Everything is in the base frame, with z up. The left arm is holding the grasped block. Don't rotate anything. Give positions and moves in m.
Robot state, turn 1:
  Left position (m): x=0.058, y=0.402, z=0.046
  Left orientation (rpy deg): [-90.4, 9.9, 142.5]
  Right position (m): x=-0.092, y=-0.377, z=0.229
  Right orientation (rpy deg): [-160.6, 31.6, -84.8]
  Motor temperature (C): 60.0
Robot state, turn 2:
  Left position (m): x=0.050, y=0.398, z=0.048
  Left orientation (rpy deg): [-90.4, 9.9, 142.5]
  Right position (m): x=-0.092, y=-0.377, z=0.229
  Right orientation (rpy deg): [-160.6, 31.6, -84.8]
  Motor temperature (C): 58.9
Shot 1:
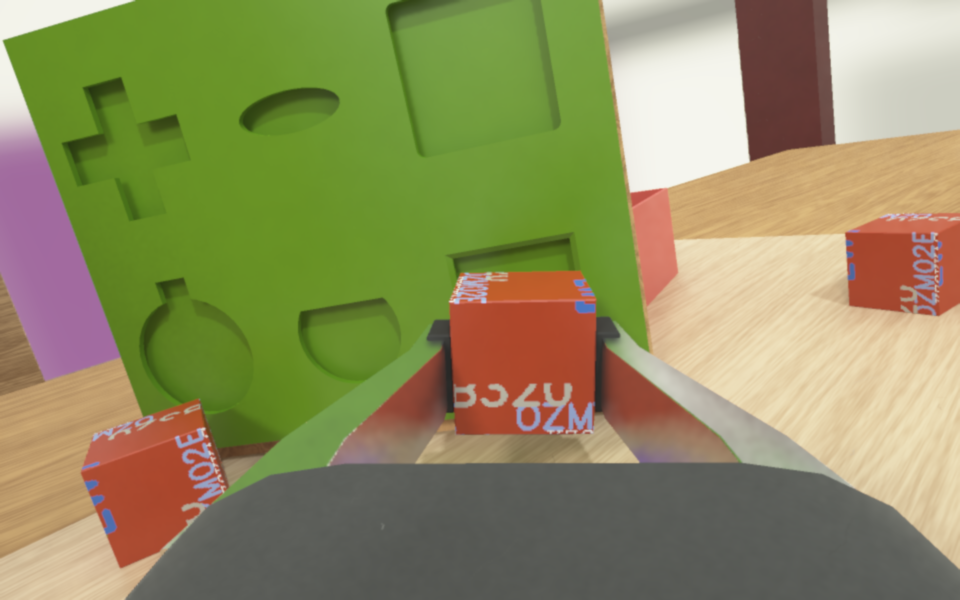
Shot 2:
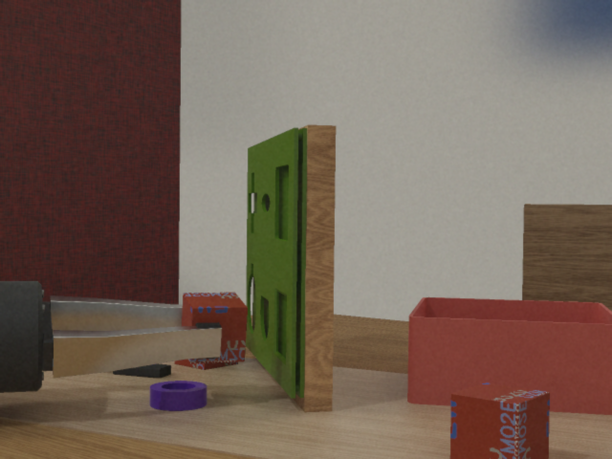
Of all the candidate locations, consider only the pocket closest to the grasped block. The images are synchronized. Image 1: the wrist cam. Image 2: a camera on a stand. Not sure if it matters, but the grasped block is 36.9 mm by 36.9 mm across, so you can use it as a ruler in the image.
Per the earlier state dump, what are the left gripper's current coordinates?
x=0.050, y=0.398, z=0.048
